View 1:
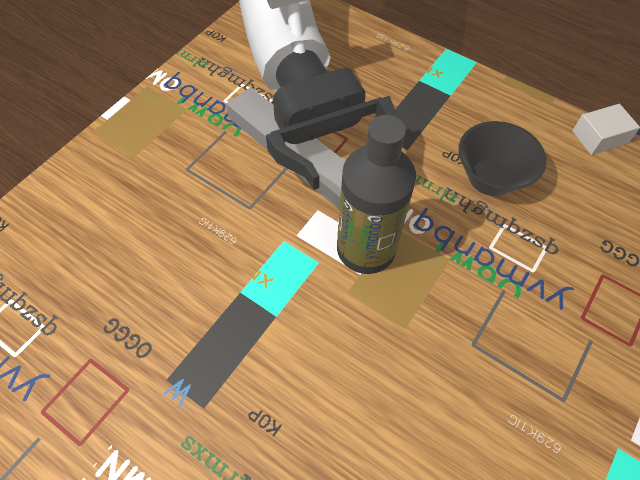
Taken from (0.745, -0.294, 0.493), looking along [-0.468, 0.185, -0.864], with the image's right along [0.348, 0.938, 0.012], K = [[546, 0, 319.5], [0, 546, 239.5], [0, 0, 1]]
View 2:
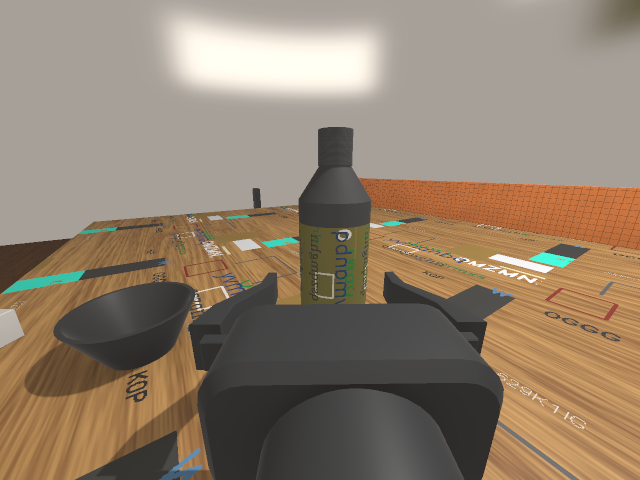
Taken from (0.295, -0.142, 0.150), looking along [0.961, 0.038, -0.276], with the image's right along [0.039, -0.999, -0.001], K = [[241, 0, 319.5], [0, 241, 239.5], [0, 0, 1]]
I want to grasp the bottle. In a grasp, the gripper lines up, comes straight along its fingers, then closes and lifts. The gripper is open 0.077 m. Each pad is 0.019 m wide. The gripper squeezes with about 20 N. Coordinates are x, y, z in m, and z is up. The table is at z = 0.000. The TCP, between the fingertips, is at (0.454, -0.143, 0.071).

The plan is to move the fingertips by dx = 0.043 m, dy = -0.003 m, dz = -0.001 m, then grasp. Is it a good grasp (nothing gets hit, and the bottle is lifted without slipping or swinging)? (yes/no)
yes

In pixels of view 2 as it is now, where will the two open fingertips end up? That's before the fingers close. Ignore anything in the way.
(290, 263) and (376, 263)

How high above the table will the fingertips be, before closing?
0.070 m

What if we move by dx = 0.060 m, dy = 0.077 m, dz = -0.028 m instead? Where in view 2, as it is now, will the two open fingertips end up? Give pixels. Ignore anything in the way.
(214, 281) and (291, 280)

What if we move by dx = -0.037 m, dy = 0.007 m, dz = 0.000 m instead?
(252, 313) and (385, 312)
